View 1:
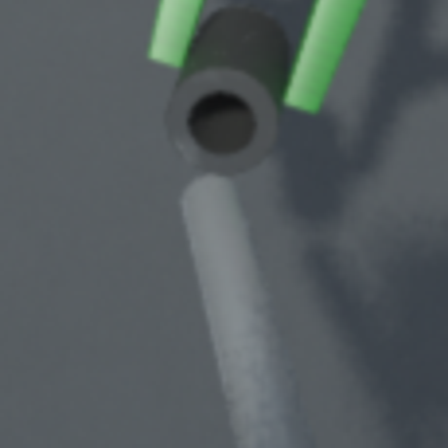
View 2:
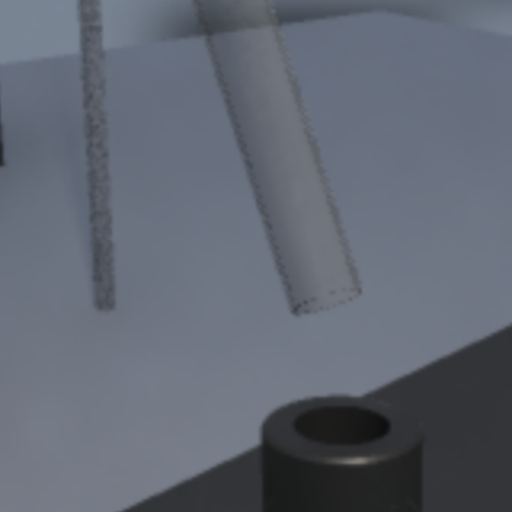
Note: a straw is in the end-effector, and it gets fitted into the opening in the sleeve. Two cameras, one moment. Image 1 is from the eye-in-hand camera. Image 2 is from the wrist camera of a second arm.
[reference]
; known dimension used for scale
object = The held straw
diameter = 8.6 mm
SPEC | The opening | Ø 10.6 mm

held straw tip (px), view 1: (210, 199)
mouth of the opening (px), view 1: (221, 123)
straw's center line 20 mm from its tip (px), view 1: (234, 287)
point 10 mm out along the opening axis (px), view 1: (214, 150)
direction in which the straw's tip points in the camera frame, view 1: [-0.19, -0.56, 0.81]
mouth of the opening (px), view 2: (341, 424)
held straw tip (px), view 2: (326, 301)
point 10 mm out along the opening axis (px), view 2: (341, 334)
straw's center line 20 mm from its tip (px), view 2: (274, 134)
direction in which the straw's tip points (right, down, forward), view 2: [0.30, 0.95, 0.00]
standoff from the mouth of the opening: 11.7 mm
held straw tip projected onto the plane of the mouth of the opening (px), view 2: (326, 399)
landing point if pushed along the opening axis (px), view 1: (219, 166)
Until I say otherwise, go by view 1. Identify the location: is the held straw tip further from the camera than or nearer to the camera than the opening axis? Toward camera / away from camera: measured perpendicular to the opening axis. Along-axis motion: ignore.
further
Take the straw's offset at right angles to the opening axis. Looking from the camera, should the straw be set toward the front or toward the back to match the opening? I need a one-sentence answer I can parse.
It should be set toward the front.
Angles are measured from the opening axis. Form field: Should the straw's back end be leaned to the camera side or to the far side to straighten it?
The back end should be leaned 5° to the camera side.
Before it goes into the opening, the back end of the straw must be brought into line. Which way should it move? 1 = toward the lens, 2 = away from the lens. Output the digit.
1
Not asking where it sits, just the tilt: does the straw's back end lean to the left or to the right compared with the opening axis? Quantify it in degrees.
17° right
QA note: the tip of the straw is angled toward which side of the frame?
Left
